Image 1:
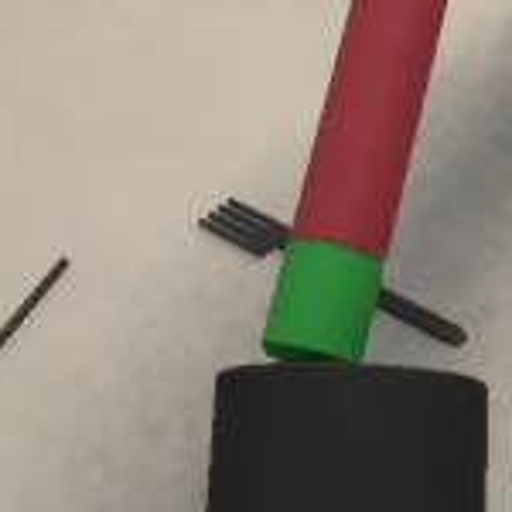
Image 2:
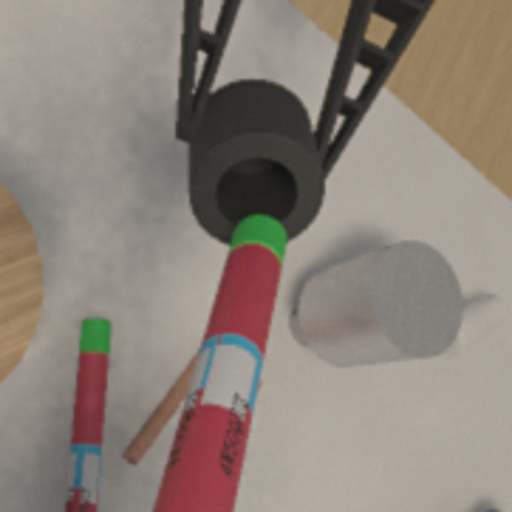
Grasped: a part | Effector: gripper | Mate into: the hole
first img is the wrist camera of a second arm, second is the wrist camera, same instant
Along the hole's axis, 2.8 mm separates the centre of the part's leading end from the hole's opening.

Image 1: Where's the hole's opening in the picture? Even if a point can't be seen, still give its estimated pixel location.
(352, 380)
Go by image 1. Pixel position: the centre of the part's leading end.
(308, 364)
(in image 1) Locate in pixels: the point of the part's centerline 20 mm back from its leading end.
(346, 214)
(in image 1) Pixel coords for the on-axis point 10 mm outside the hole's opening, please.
(356, 296)
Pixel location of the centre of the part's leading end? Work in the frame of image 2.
(260, 237)
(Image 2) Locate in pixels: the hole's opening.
(256, 194)
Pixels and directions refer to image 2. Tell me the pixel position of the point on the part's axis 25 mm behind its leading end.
(247, 290)
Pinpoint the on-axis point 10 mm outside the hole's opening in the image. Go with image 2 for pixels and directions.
(259, 216)
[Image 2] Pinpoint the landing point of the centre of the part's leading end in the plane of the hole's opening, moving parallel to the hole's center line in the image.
(259, 231)
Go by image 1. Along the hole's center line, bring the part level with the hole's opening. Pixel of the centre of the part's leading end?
(307, 386)
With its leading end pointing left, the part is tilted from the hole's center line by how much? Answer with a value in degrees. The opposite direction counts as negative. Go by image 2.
-9
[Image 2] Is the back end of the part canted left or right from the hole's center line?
left
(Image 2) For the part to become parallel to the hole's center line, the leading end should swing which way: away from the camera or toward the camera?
toward
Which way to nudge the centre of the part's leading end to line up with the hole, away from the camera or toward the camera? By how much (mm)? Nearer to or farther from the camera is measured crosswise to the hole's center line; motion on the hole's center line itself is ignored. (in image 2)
10.5 mm toward
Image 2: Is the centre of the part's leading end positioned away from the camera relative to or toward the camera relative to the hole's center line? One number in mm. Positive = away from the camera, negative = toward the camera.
10.5
